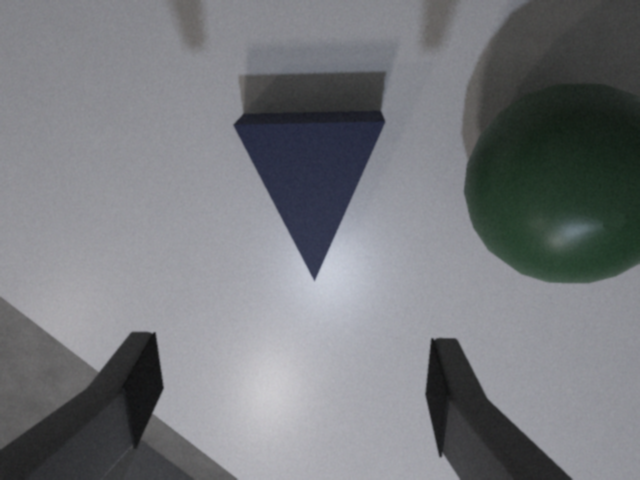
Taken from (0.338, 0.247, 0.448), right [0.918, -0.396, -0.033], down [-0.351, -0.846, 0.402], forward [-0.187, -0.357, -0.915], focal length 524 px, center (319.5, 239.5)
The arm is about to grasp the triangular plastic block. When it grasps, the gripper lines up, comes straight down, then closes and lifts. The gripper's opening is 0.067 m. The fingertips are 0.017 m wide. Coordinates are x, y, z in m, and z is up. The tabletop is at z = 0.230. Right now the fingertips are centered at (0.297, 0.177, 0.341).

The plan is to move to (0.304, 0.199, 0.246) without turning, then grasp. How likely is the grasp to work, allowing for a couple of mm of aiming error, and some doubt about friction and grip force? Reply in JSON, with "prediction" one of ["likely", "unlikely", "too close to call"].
{"prediction": "likely"}

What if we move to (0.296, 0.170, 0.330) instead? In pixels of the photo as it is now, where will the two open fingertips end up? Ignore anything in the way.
(182, 355) and (426, 361)

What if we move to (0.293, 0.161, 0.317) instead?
(200, 357) and (420, 362)

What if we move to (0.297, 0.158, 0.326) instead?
(209, 379) and (441, 385)

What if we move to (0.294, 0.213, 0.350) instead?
(47, 260) and (364, 266)
